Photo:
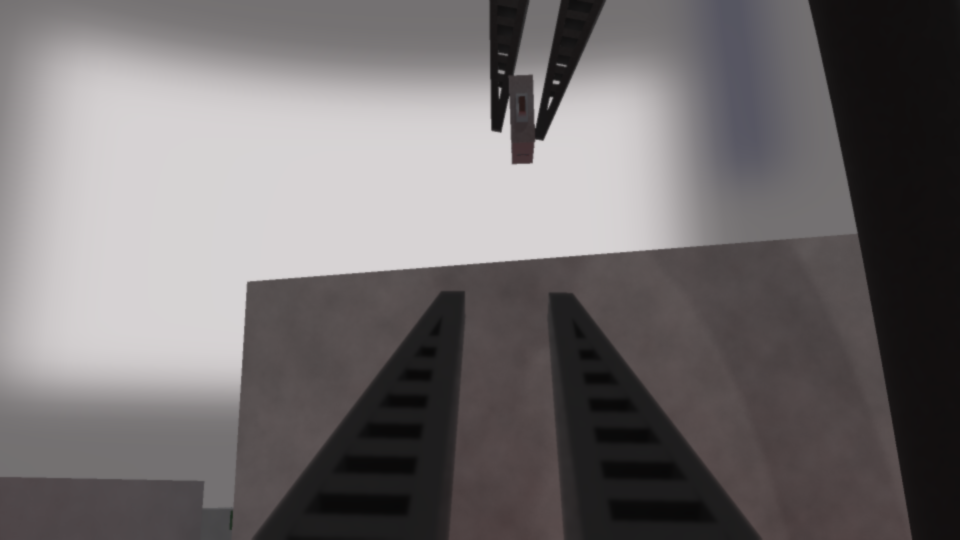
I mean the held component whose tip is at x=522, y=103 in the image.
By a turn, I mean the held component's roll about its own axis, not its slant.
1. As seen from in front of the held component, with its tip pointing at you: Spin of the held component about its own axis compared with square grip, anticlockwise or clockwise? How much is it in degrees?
13° anticlockwise
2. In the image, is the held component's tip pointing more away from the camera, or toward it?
Toward
